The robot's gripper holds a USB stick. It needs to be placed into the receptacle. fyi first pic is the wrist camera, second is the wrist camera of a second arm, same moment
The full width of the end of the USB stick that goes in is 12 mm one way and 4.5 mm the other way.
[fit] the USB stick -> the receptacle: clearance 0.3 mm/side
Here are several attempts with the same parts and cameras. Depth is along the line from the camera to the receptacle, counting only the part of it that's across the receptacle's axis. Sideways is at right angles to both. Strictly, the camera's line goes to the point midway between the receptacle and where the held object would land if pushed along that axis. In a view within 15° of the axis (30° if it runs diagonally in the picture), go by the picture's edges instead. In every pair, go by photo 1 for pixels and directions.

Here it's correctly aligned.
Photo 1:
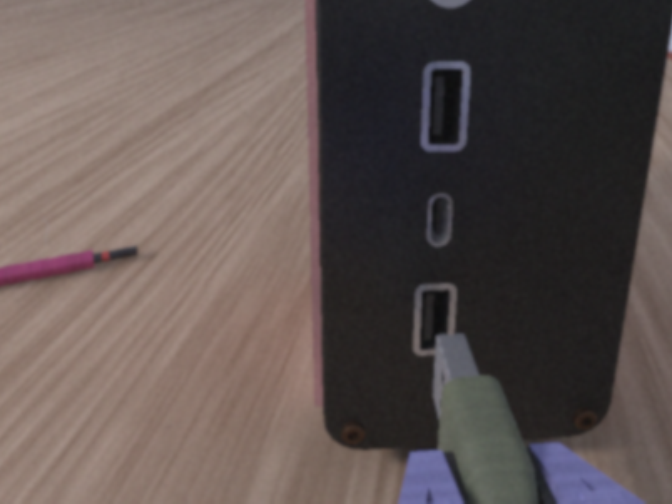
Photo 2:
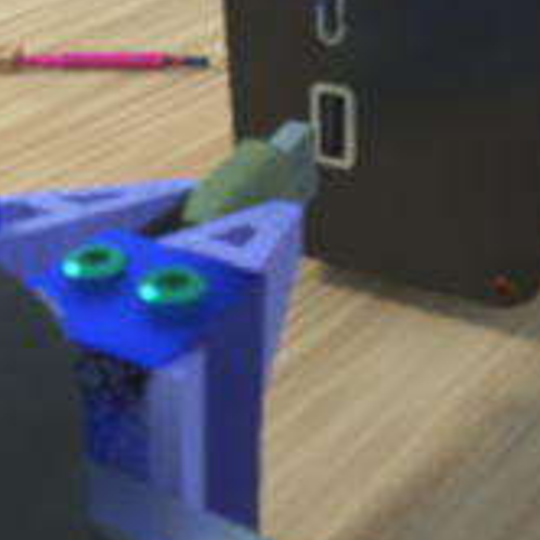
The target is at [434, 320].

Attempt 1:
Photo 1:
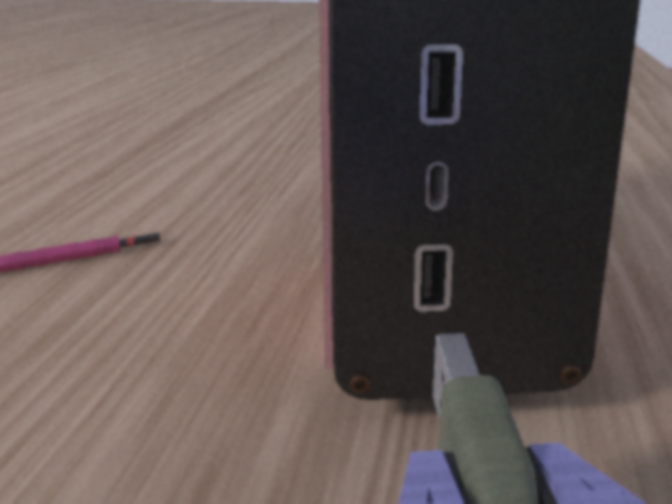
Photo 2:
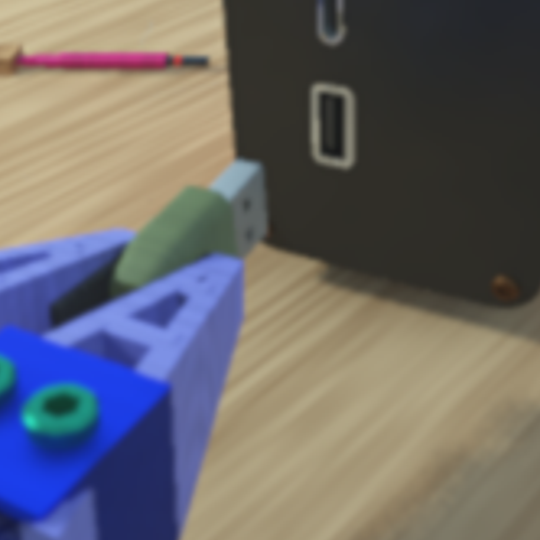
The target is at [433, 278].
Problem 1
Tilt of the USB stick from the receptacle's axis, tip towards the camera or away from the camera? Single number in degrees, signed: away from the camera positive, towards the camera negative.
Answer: -2

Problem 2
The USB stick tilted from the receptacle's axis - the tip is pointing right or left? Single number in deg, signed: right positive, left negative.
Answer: 0

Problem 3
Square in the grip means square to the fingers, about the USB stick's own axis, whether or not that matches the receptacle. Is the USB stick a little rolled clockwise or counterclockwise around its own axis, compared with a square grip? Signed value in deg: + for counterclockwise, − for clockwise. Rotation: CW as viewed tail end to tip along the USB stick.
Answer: 0

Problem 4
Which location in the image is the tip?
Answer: [448, 364]

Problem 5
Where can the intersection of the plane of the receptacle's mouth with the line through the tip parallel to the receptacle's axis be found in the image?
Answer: [422, 279]

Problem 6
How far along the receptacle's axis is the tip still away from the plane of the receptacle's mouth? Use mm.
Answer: 24.5 mm

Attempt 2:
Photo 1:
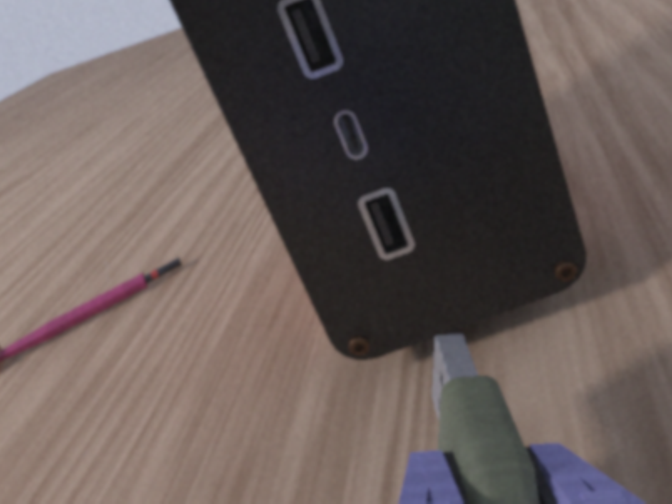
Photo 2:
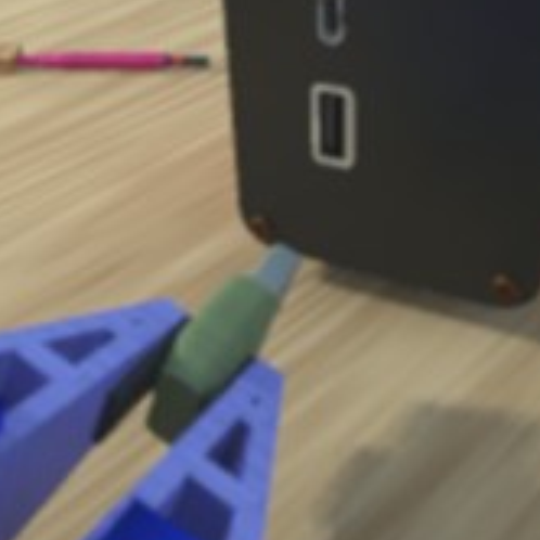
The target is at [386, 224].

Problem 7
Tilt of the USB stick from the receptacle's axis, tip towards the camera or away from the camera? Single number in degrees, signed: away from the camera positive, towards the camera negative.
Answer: 0

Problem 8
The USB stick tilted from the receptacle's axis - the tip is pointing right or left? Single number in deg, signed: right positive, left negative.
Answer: -1

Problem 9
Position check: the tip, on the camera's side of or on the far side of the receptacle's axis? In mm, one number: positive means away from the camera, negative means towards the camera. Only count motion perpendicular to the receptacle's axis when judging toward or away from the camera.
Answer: +12.9

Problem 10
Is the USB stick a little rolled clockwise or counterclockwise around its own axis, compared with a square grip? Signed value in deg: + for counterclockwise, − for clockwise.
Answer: 0

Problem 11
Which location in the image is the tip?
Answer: [447, 365]

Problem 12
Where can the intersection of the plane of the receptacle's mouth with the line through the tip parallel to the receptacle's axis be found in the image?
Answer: [419, 274]

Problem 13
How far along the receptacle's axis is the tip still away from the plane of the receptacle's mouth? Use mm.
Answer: 25.3 mm

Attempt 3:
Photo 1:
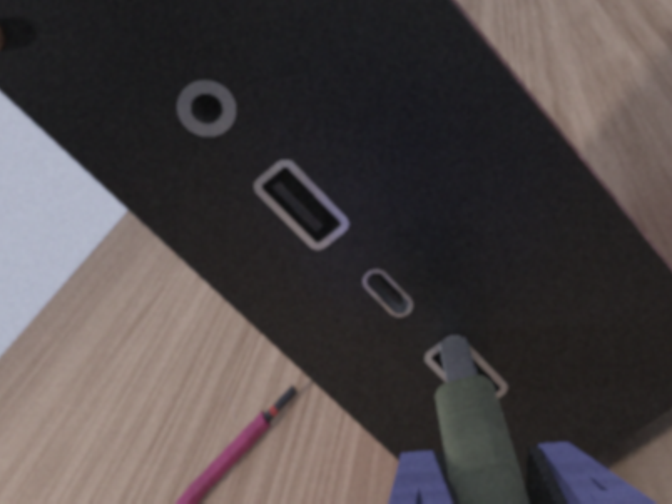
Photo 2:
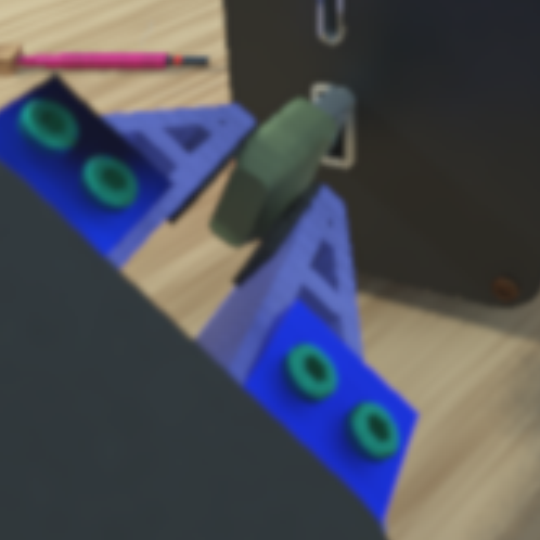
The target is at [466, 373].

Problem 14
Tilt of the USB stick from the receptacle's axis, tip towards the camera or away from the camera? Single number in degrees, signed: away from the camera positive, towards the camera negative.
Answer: +2

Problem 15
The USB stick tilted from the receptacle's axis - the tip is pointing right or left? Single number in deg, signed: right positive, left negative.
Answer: +1

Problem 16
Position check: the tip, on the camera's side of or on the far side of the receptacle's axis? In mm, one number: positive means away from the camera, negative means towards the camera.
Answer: -1.5

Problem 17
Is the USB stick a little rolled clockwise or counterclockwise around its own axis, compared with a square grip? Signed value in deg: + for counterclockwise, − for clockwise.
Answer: +17

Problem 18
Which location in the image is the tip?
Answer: [461, 370]

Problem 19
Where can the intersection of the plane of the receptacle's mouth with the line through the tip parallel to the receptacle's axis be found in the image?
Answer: [460, 366]

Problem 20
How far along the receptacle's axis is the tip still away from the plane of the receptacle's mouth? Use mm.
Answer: 0.9 mm

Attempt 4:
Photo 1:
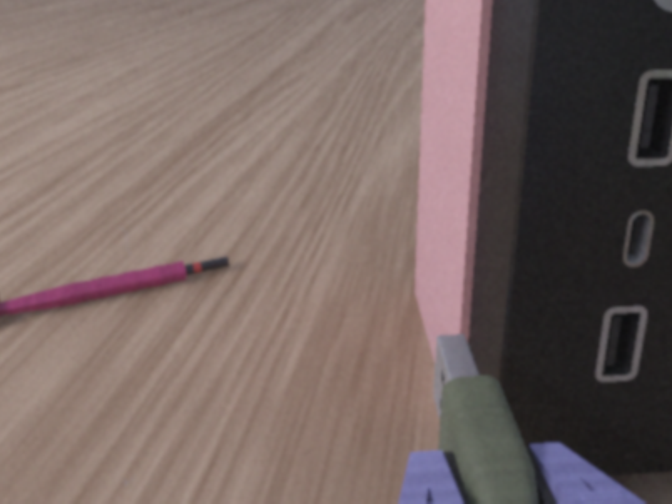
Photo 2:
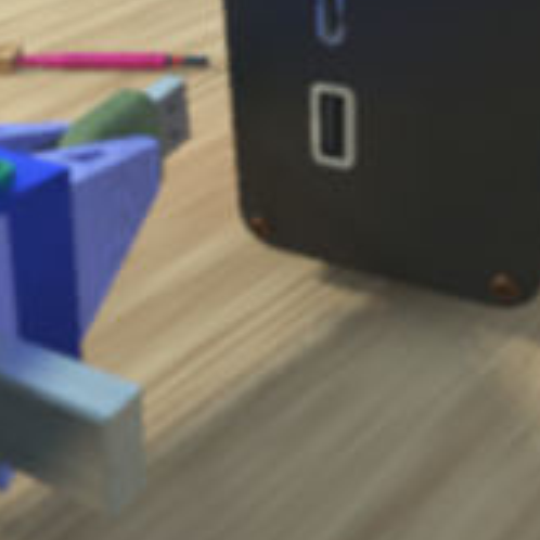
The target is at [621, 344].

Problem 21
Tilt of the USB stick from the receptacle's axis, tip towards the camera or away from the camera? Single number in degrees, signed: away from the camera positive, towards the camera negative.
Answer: 0

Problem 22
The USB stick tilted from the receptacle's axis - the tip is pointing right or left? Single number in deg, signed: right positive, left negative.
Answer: 0

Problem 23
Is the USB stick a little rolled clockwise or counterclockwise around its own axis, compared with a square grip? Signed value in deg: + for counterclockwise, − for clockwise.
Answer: 0

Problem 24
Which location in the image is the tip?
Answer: [448, 364]

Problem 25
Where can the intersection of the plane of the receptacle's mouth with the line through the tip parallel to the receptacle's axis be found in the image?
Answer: [446, 357]

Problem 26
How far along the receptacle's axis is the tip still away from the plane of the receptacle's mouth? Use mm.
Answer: 1.8 mm
